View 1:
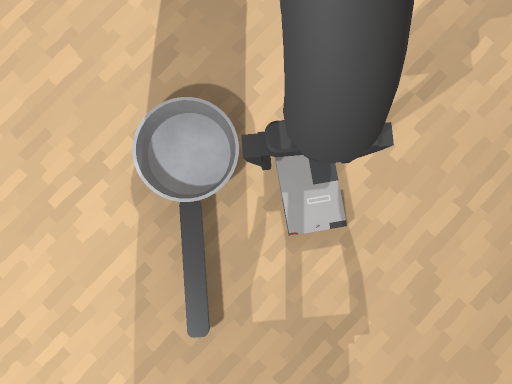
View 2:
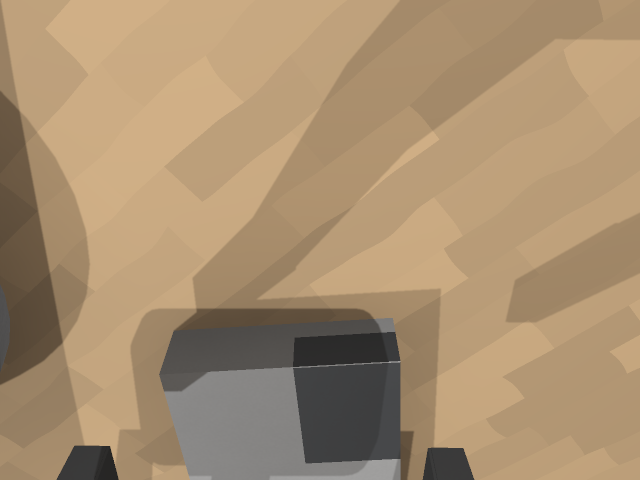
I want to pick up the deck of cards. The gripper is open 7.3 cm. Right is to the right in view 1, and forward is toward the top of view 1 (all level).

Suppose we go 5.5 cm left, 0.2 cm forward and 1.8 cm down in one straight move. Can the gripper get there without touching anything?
No
